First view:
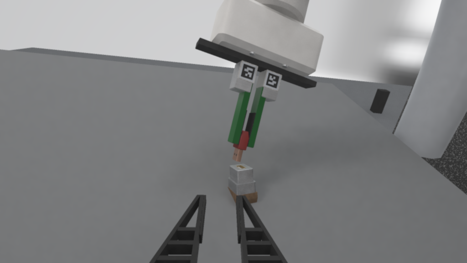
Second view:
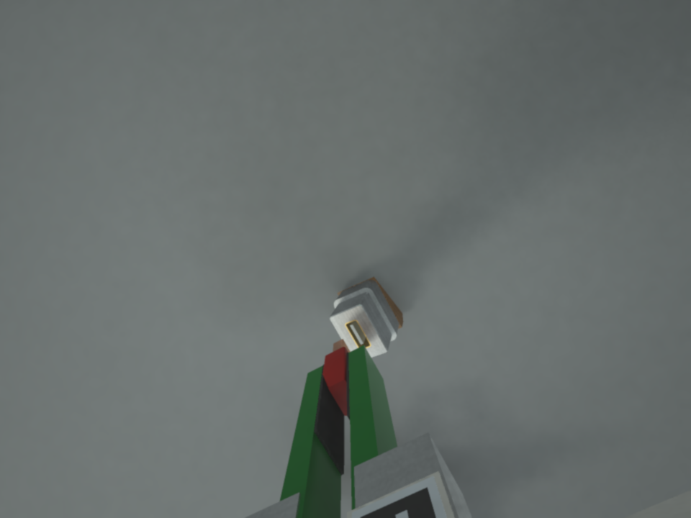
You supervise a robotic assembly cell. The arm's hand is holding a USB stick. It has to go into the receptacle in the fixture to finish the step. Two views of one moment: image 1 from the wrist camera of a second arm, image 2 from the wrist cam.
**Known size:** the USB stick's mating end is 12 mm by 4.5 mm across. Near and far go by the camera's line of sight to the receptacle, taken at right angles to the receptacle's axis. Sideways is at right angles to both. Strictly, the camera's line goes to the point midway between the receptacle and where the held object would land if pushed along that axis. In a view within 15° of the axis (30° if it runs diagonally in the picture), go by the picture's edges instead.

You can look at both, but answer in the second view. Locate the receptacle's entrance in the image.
(358, 334)
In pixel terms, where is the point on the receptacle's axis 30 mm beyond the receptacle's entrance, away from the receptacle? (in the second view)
(337, 382)
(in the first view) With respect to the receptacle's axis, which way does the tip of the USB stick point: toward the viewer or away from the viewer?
toward
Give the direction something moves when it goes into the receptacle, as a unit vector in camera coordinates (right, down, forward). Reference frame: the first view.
[0.05, 0.99, 0.09]
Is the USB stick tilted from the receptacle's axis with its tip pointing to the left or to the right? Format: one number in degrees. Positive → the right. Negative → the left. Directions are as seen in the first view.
-17
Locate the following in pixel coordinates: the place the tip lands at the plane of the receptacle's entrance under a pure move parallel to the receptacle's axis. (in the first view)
(236, 168)
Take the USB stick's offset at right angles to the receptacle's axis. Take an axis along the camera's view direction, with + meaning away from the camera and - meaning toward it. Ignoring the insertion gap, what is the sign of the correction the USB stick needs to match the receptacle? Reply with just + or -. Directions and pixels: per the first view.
+
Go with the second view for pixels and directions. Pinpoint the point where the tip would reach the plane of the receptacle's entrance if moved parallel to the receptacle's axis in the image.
(349, 343)
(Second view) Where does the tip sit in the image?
(345, 353)
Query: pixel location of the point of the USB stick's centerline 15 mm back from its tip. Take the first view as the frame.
(239, 145)
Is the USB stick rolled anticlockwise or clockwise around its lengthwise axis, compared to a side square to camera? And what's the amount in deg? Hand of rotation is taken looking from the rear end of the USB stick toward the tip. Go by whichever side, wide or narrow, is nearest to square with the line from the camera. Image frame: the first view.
Can't tell exactly from this view: probably between 16° anticlockwise and 54° anticlockwise. A closer look or another angle would help.
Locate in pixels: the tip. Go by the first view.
(236, 160)
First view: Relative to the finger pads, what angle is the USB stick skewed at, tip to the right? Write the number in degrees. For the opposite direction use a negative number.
0
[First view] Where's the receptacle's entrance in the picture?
(240, 166)
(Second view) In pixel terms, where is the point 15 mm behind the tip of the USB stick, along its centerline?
(345, 372)
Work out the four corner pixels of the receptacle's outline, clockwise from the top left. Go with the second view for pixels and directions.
(345, 324), (356, 320), (370, 345), (359, 349)
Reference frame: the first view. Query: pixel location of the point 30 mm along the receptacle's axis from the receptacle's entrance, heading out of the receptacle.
(239, 137)
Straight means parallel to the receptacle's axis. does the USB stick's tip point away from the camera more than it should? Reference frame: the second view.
yes
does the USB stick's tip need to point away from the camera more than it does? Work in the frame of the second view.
no
